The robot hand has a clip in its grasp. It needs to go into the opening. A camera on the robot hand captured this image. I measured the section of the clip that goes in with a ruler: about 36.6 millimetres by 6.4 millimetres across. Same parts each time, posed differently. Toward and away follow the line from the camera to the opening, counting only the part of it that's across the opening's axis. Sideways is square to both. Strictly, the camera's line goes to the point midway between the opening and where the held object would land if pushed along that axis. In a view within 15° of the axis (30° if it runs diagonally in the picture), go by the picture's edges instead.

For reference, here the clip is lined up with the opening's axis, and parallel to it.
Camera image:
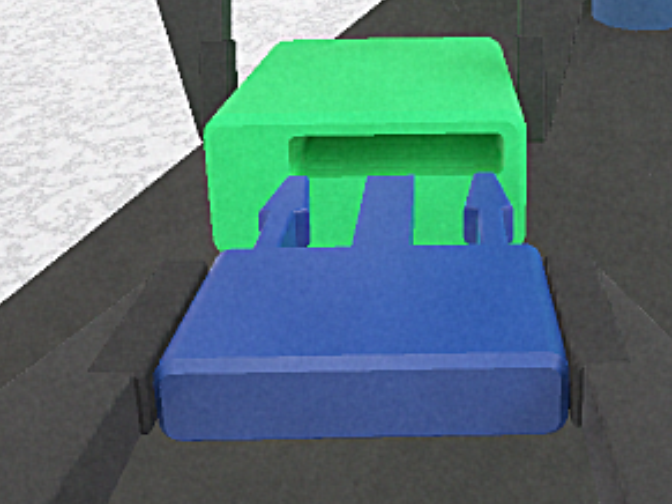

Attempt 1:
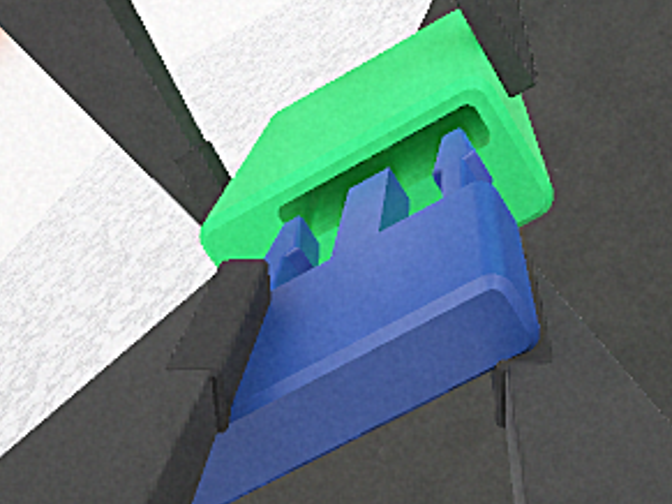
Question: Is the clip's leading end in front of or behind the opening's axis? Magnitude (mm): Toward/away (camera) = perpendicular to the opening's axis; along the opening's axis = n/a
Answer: 0 mm
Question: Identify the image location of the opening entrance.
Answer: (383, 175)

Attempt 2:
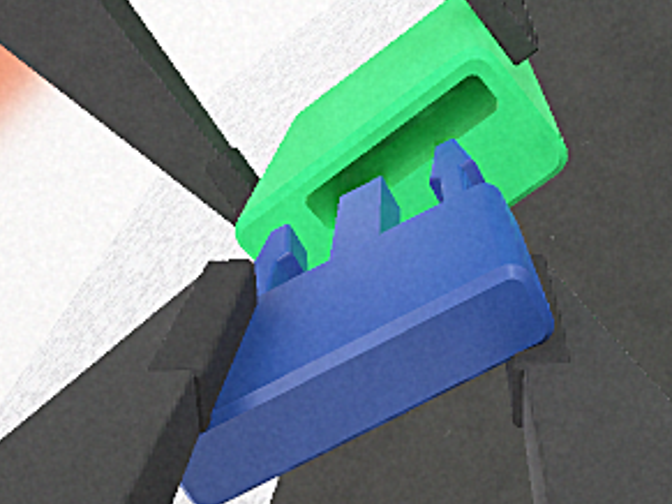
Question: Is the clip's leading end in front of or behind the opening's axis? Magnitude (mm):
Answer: 4 mm behind
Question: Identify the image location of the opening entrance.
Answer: (400, 153)

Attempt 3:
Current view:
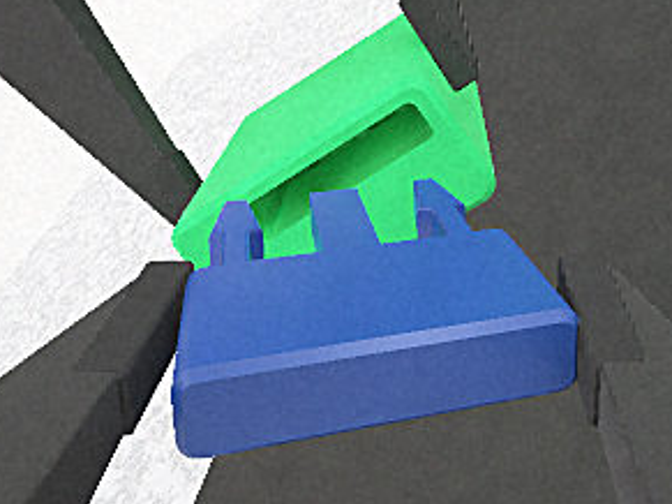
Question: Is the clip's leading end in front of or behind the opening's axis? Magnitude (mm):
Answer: 3 mm in front
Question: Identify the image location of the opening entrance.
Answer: (336, 173)

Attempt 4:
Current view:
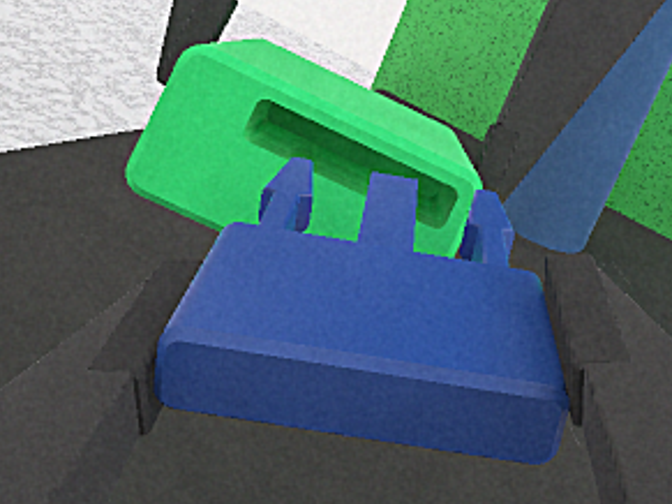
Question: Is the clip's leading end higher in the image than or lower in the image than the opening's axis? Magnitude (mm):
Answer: 3 mm lower
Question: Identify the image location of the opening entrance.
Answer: (351, 164)

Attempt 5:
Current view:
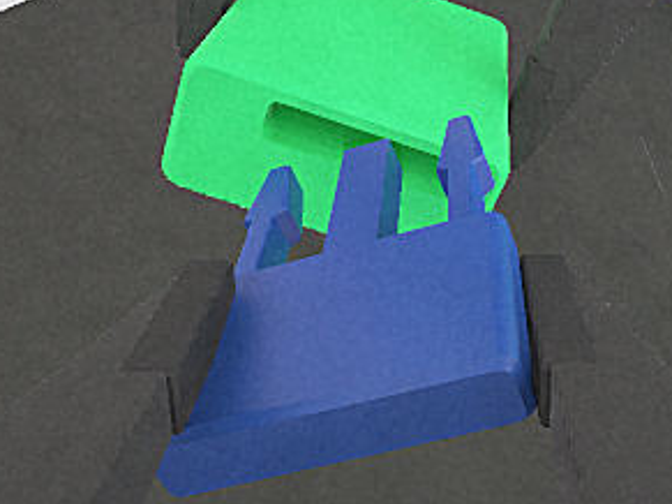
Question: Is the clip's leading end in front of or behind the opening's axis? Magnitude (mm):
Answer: 6 mm in front
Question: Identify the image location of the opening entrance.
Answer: (372, 154)

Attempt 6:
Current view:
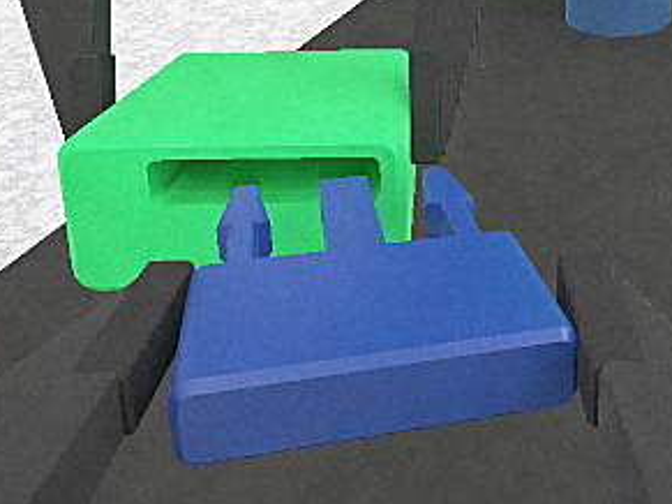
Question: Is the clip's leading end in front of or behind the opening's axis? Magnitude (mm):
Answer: 6 mm in front
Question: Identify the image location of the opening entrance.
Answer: (264, 181)

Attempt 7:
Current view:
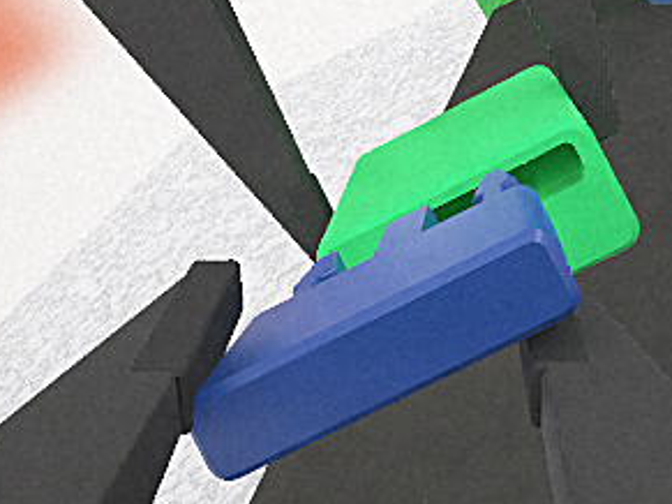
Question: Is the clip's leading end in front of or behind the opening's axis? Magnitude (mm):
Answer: 3 mm in front
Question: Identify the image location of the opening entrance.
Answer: (488, 204)
